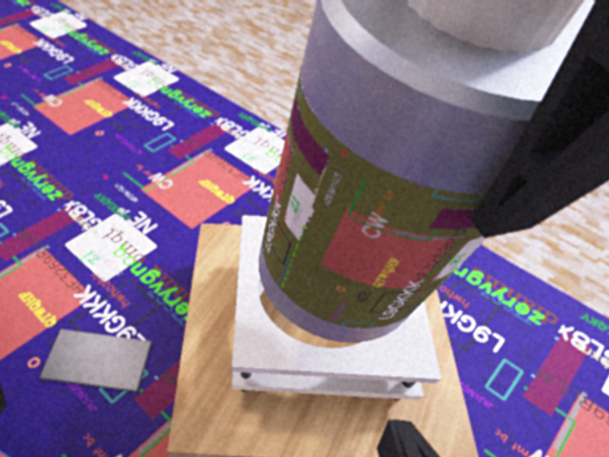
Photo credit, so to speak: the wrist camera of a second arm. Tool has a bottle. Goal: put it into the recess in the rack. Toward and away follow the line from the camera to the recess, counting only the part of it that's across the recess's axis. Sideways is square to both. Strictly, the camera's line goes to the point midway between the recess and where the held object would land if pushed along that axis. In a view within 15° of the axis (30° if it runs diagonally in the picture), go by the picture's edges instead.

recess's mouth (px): (324, 289)
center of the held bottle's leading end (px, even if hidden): (336, 272)
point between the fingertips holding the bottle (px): (421, 126)
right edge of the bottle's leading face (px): (407, 298)
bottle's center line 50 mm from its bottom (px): (398, 156)
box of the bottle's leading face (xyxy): [263, 215, 408, 339]
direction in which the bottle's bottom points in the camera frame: [-0.11, 0.47, 0.88]
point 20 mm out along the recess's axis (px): (334, 259)
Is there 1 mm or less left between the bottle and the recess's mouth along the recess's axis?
no
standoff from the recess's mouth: 31 mm
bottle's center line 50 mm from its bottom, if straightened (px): (380, 145)
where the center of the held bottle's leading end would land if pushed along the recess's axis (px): (320, 319)
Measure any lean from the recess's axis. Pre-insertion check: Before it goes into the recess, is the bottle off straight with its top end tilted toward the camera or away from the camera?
Its top end is tilted 2° toward the camera.
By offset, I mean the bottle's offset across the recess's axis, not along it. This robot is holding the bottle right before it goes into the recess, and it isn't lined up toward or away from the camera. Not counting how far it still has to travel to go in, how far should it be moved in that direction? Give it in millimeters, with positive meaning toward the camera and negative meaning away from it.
-16 mm
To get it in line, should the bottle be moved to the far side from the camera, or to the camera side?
To the far side from the camera, 16 mm.
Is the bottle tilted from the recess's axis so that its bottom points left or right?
left
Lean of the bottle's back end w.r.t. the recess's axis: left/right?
right
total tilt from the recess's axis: 6 deg
